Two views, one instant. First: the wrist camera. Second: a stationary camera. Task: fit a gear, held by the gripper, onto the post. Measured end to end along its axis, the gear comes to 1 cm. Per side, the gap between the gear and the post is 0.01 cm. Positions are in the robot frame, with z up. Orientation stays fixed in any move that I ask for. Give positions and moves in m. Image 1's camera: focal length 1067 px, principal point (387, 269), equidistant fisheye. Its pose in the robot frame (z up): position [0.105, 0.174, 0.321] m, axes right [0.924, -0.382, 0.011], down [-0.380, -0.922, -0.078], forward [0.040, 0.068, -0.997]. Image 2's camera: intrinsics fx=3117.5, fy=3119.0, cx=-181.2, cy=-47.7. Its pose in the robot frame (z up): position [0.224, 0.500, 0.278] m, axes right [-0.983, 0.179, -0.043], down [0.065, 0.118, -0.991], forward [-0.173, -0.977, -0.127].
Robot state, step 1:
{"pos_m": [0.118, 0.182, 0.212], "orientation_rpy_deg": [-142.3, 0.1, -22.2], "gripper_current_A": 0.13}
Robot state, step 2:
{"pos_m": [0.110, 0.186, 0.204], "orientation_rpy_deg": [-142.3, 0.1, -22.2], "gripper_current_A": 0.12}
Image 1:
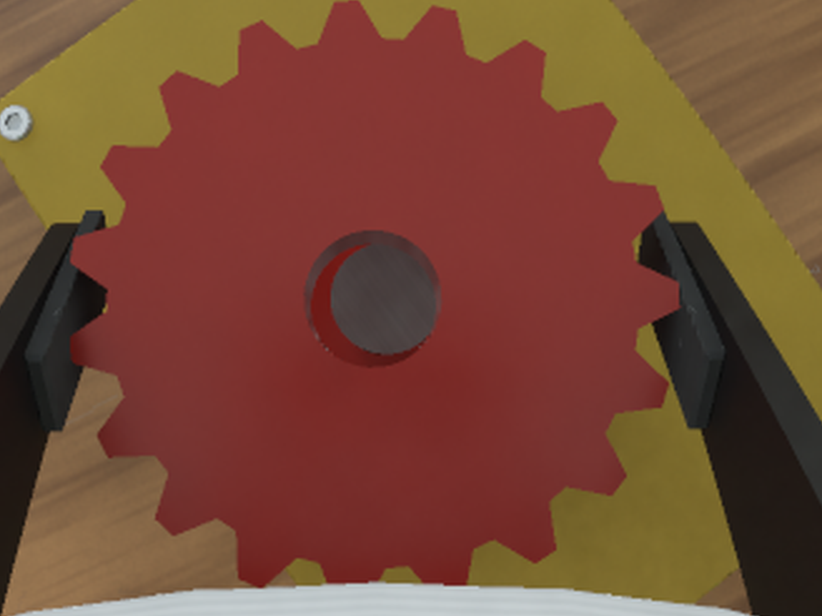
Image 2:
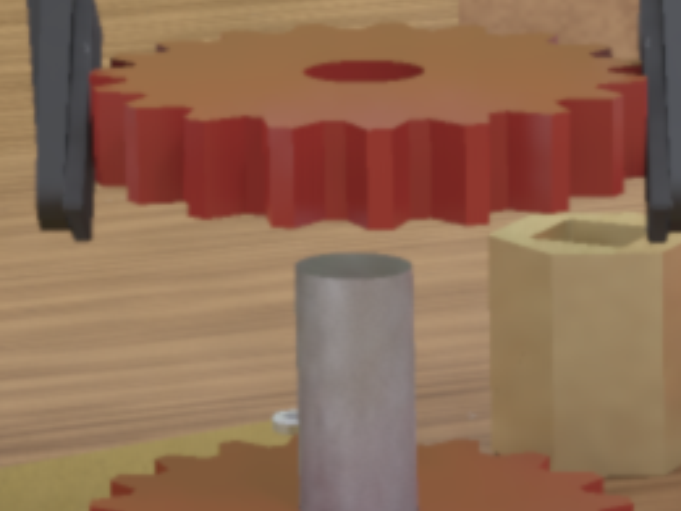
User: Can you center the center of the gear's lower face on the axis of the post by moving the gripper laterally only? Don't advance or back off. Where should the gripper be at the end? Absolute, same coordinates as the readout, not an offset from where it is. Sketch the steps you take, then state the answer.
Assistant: Now at [0.110, 0.186, 0.204]
Move by [0.002, 0.001, 0.000]
x: 0.110 + 0.002 = 0.112
y: 0.186 + 0.001 = 0.187
z: 0.204 + 0.000 = 0.204
Answer: [0.112, 0.187, 0.204]
